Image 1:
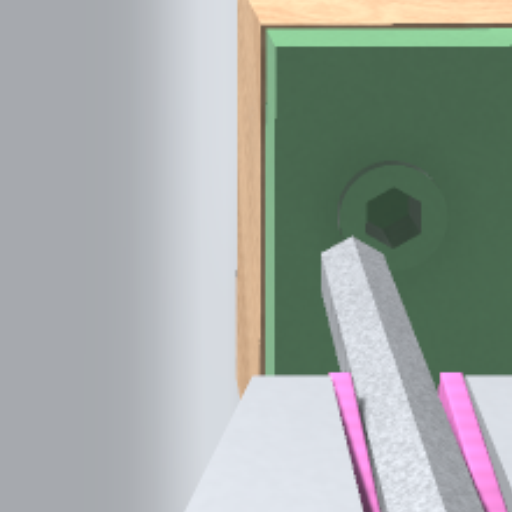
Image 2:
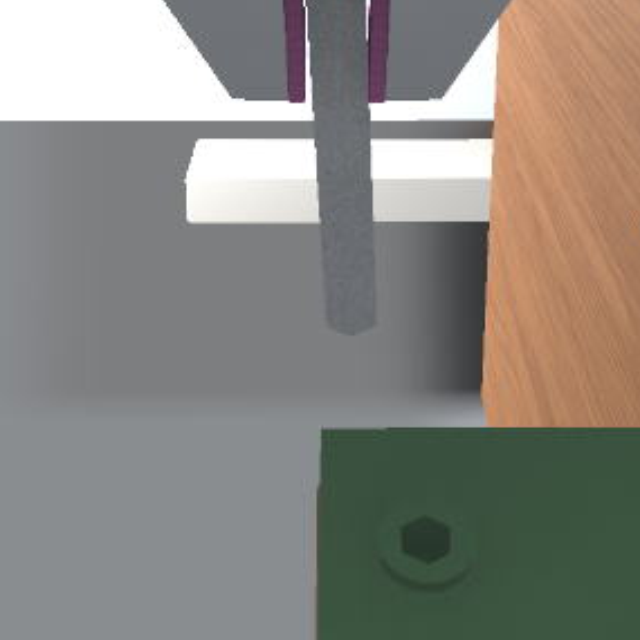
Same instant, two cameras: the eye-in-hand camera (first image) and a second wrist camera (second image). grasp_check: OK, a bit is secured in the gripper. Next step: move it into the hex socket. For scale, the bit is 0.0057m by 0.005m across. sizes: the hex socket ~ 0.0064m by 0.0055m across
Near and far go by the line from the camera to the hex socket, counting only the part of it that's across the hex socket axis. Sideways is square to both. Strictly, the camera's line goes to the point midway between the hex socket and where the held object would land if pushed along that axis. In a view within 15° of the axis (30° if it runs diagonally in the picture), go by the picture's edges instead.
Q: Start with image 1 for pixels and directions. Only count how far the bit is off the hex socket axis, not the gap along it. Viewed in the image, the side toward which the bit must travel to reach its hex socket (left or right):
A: Right

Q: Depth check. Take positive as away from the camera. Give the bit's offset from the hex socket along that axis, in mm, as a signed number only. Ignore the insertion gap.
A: -7.7

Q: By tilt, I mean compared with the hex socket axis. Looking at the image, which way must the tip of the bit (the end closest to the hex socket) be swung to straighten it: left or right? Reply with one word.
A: left

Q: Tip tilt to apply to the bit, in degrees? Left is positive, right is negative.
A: +2°

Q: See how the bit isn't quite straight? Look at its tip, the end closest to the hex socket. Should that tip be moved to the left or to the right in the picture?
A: Left
